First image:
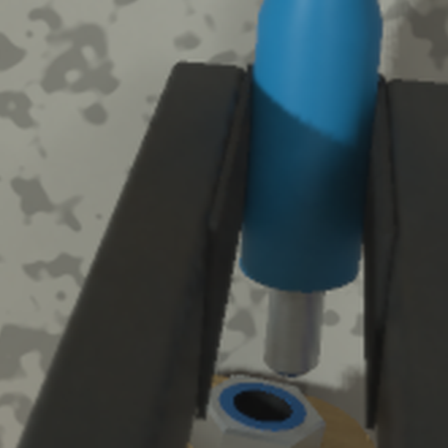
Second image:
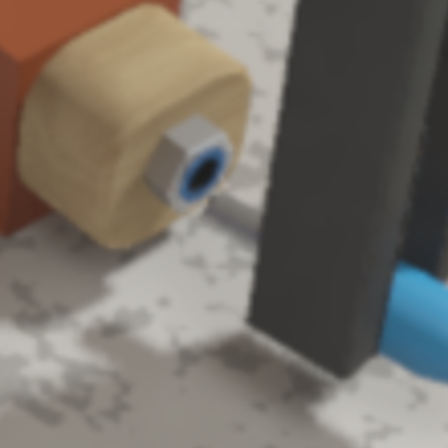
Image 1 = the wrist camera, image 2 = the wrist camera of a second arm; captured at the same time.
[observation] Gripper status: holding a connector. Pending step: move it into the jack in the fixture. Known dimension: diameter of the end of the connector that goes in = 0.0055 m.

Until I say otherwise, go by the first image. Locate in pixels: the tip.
(290, 367)
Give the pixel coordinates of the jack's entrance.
(262, 406)
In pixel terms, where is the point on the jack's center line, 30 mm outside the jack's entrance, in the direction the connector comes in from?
(335, 126)
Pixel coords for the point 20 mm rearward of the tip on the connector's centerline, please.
(307, 180)
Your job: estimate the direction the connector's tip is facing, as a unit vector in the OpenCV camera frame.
[-0.11, 0.96, 0.25]
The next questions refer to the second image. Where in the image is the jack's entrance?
(203, 175)
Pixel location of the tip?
(210, 207)
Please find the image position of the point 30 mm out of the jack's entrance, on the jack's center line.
(372, 299)
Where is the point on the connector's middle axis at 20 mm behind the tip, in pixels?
(336, 278)
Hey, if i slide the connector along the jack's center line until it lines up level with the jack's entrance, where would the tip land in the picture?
(191, 193)
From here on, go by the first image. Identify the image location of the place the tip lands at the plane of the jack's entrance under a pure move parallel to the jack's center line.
(282, 398)
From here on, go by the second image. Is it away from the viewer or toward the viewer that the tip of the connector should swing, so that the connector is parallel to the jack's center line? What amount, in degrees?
Away, 6°
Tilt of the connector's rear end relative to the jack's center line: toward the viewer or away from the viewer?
Away
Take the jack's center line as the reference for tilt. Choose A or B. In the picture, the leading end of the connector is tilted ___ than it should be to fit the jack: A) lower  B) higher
A
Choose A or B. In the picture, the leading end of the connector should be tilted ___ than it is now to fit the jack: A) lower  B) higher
B
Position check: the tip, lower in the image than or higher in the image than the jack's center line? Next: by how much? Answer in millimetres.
Lower, 2.9 mm
